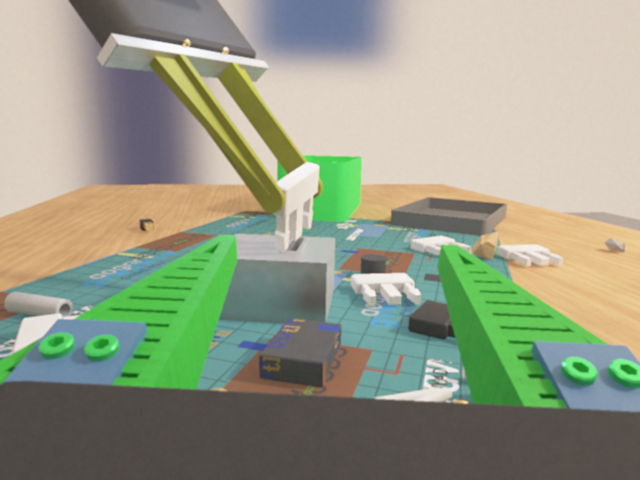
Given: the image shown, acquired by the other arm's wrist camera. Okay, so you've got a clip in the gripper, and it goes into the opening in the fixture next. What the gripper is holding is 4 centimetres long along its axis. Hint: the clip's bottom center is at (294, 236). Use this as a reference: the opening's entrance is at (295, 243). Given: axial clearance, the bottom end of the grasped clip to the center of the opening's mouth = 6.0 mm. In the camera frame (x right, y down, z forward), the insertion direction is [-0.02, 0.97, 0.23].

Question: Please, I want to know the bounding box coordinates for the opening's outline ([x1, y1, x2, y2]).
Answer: [284, 237, 305, 251]

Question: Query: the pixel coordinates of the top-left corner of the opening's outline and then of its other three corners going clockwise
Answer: (294, 237), (305, 237), (296, 251), (284, 250)

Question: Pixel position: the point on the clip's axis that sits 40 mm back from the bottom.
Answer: (297, 174)

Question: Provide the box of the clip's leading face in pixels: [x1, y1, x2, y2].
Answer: [275, 224, 311, 250]

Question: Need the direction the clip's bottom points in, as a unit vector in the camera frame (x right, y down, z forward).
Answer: [-0.07, 0.85, 0.52]

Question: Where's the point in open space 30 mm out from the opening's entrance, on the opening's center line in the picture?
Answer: (295, 195)

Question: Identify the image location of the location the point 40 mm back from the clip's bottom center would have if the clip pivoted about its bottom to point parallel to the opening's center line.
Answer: (294, 169)

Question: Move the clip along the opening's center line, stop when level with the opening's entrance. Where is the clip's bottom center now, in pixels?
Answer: (293, 246)

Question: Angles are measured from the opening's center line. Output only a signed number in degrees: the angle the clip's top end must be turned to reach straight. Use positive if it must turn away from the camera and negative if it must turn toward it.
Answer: 18

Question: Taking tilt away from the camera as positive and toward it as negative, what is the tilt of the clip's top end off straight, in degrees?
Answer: -18°

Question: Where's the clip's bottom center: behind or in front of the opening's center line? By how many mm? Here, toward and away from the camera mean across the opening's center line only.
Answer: Can't tell exactly from this view: probably between 13.0 mm in front and 2.0 mm in front. A closer look or another angle would help.

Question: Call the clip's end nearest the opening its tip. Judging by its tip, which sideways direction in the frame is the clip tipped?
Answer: Left

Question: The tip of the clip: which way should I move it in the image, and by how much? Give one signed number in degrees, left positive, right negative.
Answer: -2°

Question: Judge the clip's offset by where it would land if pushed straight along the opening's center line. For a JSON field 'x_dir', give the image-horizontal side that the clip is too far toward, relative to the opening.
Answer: left

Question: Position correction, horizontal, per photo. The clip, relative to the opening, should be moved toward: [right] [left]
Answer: Right

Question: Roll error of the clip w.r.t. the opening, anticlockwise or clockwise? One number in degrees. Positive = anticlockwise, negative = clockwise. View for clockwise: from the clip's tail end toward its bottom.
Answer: -20

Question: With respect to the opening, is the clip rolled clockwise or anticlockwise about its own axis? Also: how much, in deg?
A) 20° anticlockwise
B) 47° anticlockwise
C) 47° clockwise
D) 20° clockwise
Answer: D

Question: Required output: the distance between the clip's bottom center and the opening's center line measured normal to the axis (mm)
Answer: 7.3 mm
